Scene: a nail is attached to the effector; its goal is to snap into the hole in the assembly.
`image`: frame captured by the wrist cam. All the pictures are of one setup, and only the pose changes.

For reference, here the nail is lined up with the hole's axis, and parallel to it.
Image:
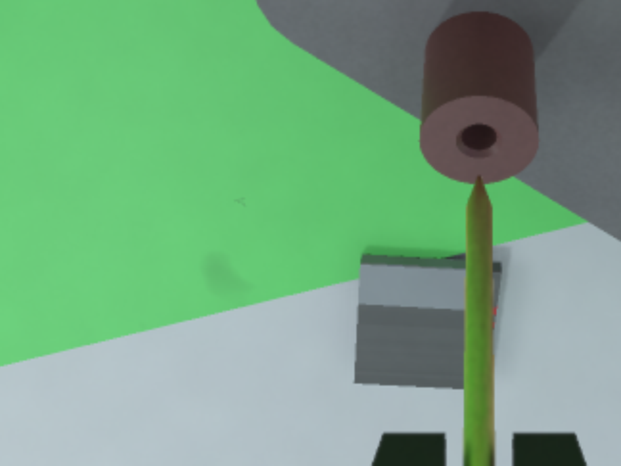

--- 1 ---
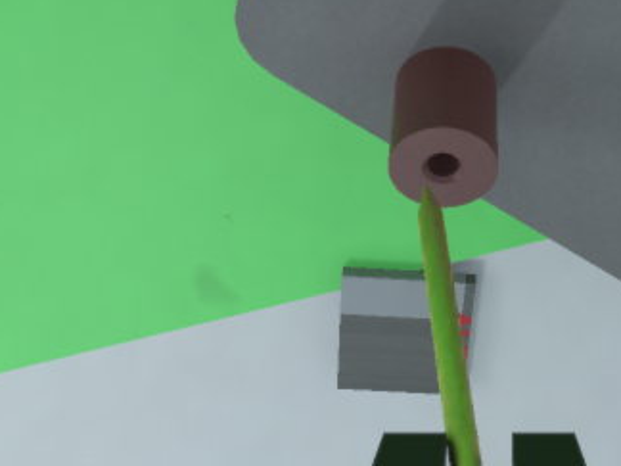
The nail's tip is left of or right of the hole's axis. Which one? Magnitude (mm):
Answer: left, 1.9 mm

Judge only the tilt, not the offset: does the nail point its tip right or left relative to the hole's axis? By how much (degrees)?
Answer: left, 8°

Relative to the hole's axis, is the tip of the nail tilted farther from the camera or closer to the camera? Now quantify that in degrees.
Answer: farther, 3°

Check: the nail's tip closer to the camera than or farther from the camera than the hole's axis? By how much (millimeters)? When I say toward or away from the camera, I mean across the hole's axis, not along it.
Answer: closer, 9.8 mm

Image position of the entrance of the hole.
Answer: (443, 168)

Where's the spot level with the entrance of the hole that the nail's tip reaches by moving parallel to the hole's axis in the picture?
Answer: (430, 107)

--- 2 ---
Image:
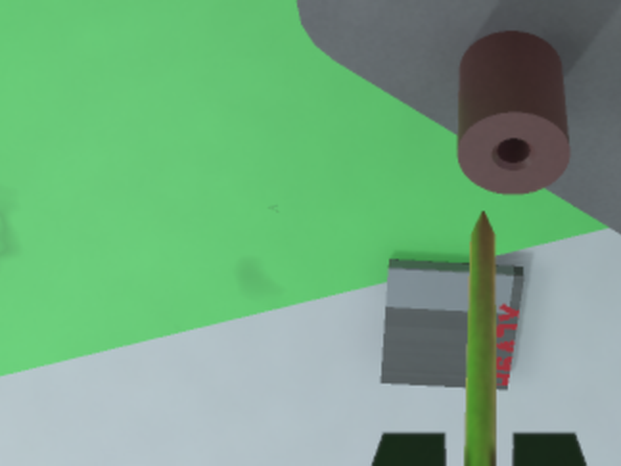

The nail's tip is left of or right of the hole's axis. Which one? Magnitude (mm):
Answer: left, 3.6 mm

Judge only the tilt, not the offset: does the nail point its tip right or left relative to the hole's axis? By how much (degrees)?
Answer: 0°

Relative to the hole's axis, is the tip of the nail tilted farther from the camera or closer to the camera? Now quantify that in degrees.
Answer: farther, 10°

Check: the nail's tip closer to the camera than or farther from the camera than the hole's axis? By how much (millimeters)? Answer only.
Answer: closer, 1.9 mm

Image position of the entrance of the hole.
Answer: (513, 154)

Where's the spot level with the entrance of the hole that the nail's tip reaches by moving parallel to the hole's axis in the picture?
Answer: (482, 143)

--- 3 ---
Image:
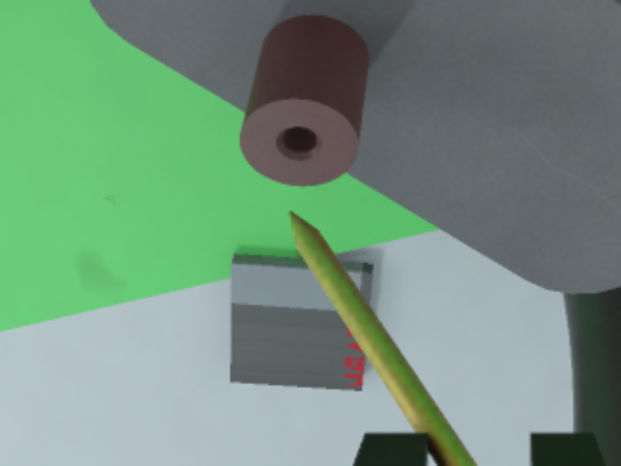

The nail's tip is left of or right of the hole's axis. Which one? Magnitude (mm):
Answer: right, 0.4 mm

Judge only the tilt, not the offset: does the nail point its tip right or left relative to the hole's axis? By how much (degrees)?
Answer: left, 34°

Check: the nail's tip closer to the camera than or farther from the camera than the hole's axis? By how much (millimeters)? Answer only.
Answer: closer, 1.5 mm

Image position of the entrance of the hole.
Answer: (299, 143)

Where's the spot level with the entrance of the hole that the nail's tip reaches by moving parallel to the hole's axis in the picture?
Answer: (304, 135)

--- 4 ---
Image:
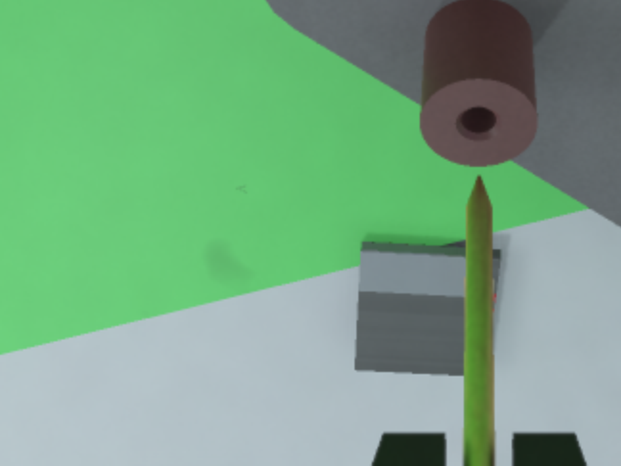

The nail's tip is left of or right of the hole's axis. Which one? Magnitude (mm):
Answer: 0.0 mm

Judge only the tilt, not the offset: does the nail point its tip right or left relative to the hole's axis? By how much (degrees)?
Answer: 0°

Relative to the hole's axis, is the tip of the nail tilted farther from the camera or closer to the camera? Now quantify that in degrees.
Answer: 0°

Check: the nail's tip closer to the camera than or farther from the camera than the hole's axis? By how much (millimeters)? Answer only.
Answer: farther, 0.4 mm

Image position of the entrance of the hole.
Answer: (478, 123)

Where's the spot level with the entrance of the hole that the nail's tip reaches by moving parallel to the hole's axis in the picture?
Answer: (479, 126)
